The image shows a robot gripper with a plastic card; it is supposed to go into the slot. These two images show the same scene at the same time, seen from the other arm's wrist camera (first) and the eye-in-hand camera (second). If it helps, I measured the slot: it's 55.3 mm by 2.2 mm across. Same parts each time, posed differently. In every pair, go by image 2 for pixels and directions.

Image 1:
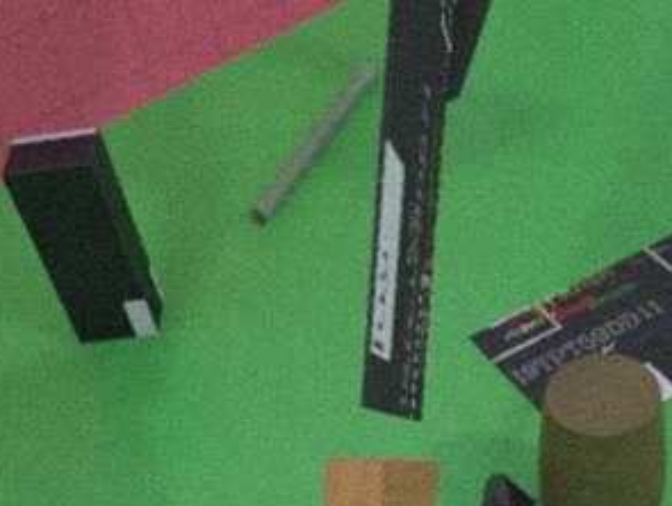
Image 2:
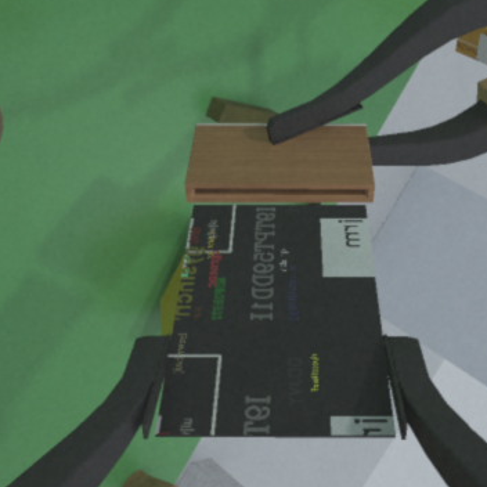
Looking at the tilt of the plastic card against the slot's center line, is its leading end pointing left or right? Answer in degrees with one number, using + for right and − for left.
0
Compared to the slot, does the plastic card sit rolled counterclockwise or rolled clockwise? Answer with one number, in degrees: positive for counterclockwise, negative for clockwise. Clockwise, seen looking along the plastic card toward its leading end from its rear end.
0
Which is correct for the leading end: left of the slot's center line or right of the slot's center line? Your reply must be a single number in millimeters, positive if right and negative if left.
0
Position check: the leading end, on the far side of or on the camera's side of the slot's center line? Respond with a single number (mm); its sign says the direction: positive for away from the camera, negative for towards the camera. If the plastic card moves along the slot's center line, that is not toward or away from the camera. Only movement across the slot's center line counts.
0
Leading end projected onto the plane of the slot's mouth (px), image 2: (279, 193)
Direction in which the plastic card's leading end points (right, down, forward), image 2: [0.00, -0.70, 0.71]

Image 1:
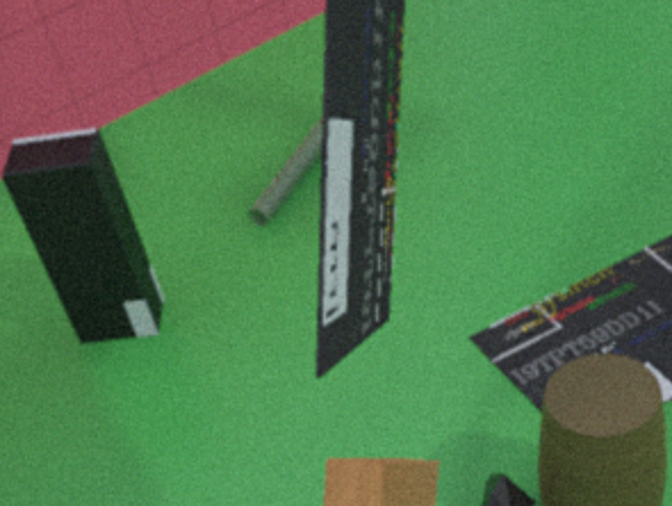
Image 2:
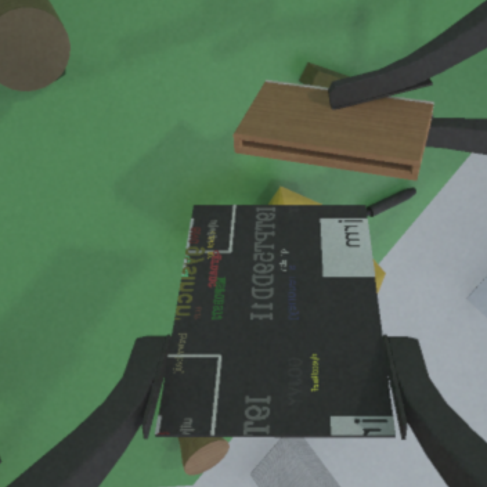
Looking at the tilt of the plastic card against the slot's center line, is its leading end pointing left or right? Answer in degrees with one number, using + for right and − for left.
-14
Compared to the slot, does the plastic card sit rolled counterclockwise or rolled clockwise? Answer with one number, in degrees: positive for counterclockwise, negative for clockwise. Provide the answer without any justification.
0
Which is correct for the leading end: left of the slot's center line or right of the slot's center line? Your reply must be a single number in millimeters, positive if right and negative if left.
-7
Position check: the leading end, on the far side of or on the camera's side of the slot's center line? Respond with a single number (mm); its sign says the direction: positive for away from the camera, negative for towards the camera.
11
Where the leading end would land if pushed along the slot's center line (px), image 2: (293, 174)
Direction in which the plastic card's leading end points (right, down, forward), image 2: [0.00, -0.70, 0.71]

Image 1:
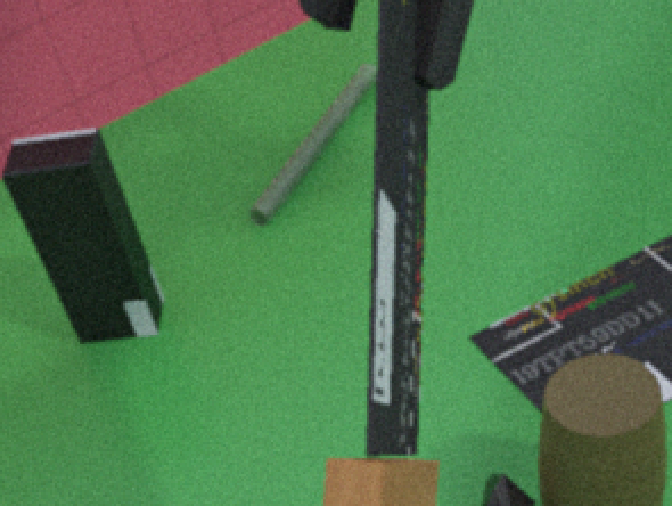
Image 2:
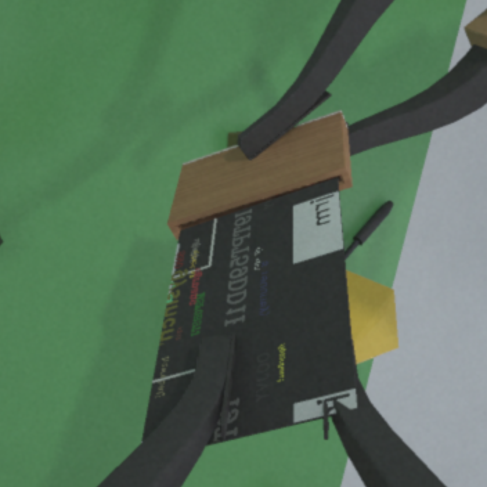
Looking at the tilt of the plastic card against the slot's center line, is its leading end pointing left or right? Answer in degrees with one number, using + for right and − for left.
-1
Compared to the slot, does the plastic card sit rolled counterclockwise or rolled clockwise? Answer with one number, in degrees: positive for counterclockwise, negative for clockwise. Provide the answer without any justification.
1
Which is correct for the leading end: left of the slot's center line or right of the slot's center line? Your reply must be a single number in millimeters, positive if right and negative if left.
0
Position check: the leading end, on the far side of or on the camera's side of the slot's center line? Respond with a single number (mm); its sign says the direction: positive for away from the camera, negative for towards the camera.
0
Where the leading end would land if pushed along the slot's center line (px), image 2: (256, 204)
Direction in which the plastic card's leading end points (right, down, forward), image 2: [0.00, -0.70, 0.71]

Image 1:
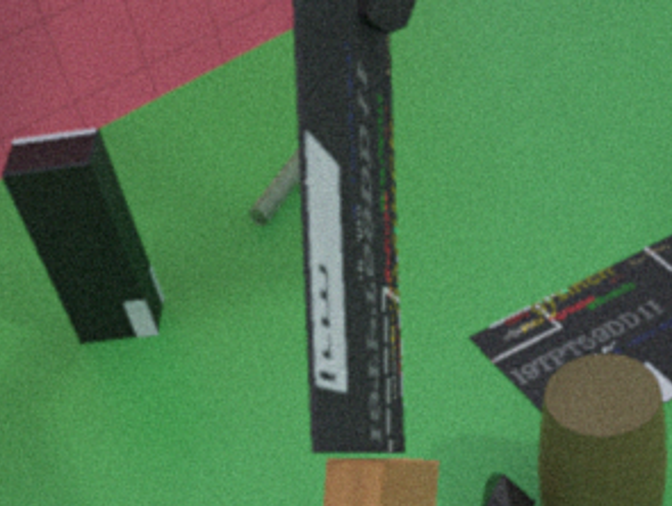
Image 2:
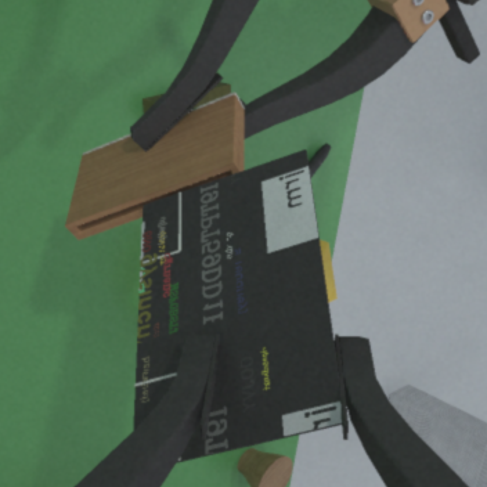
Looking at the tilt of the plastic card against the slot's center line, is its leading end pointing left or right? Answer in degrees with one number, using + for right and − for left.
-4
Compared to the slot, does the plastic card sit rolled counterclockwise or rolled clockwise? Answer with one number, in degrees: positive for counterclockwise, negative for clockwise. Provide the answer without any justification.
-2
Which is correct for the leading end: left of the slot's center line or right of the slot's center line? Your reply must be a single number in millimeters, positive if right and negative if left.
21
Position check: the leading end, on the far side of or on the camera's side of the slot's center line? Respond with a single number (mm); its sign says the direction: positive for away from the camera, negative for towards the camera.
-14
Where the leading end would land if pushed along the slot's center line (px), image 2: (222, 176)
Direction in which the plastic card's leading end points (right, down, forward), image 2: [-0.08, -0.83, 0.56]

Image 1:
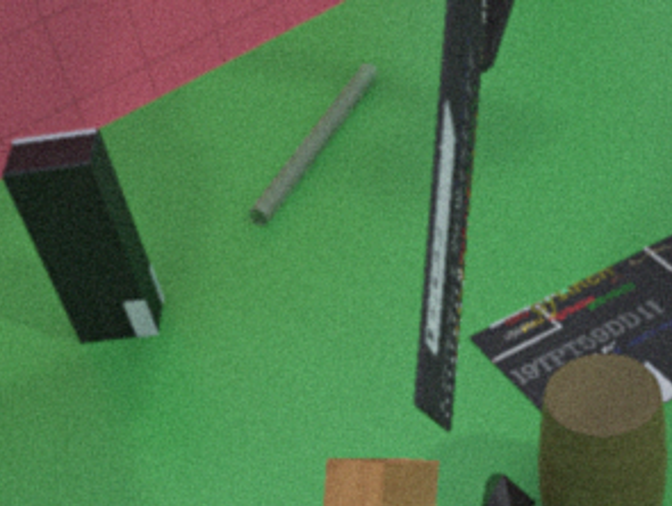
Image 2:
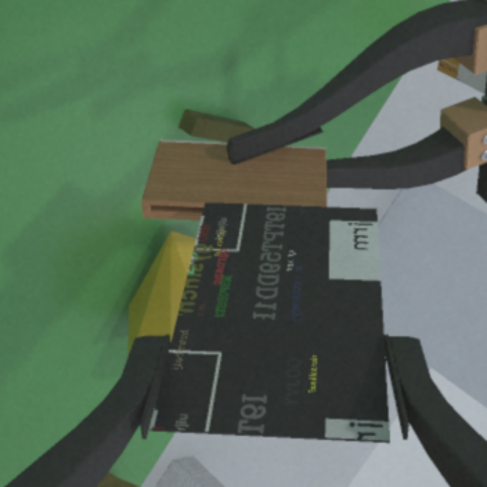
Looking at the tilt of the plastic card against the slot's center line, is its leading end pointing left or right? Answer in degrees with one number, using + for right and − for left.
2
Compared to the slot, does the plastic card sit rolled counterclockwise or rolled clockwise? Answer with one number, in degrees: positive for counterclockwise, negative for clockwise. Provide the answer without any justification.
2
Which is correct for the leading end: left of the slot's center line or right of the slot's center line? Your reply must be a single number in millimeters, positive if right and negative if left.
18
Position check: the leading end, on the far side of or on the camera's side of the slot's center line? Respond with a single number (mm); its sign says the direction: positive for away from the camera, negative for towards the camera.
-9
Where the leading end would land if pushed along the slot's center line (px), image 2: (290, 195)
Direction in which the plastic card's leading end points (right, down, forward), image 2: [0.06, -0.70, 0.71]
